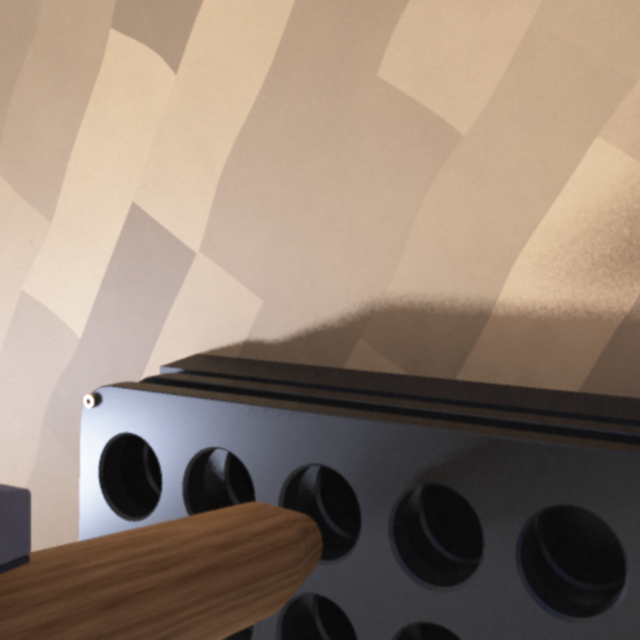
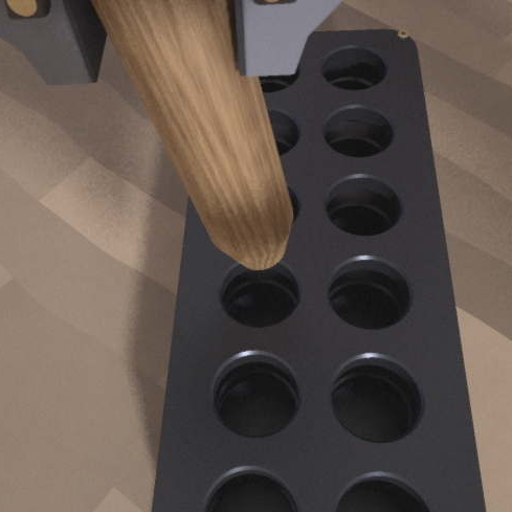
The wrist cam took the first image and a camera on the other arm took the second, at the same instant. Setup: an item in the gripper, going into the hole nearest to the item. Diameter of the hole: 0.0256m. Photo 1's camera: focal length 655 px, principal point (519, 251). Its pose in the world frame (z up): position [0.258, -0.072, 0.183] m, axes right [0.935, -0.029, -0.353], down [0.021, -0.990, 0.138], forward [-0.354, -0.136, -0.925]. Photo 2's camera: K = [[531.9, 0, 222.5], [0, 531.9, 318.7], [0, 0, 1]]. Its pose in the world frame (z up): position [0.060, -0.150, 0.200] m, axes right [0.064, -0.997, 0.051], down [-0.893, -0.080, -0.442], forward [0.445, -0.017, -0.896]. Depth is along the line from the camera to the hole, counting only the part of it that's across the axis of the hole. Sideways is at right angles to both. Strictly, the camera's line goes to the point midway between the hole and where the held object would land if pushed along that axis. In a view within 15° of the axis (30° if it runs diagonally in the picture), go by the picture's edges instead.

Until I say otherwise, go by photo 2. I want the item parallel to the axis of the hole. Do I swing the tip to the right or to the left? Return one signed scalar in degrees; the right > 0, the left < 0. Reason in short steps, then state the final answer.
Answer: Tip at (261, 249)
50 mm back along its center line: (213, 124)
If it were straight, that would be at (256, 122)
The difference has a component of 42.7 px to the left
At about 4.46 px/mm, that's 42.7 / 4.46 = 9.6 mm
Its tail end leans asin(9.6 / 50) = 11° that way, so its tip points to the right
So: -11
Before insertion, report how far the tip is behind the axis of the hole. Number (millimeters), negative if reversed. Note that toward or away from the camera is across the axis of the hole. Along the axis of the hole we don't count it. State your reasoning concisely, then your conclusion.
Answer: Photo 2: tip at (261, 249), hole at (259, 290)
Photo 1: tip at (296, 545), hole at (318, 514)
Let g be the gap along the axis, d the offset away from photo 2's camera, and s the offset to the right in photo 2
s ≈ 1.2 mm
In photo 2 it looks 12.4 mm out along the axis: 0.5 g + 0.87 d - 0.01 s = 12.4
In photo 1 it looks 7.5 mm out along the axis: 0.67 g - 0.64 d + 0.36 s = 7.5
Solving: g = 15.6 mm, d = 5.3 mm
So: 5.3
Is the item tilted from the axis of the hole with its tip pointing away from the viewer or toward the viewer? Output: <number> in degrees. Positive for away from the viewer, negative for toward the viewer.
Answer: -2
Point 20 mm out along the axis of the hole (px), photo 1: (265, 545)
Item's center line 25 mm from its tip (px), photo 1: (219, 571)
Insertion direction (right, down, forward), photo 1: [0.35, 0.00, 0.94]
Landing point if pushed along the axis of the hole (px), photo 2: (262, 275)
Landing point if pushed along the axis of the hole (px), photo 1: (335, 520)
